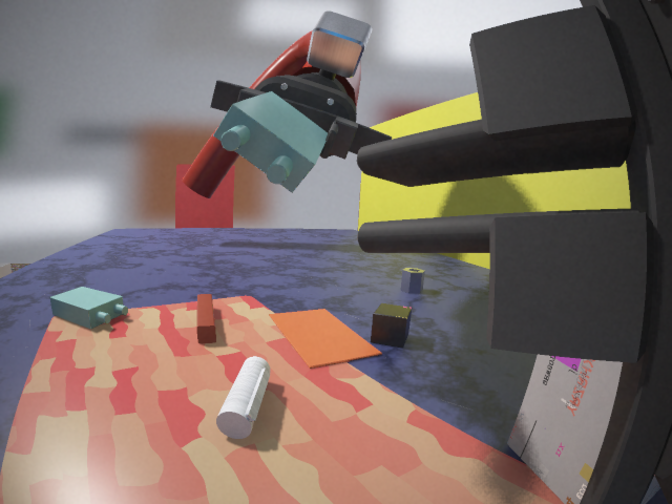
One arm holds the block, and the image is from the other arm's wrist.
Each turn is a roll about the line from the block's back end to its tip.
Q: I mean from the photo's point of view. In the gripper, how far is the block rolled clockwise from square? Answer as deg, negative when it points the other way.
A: 19
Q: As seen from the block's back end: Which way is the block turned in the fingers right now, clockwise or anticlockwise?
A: Anticlockwise
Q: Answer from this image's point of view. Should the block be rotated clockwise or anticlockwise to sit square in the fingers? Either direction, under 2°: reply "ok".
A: Anticlockwise
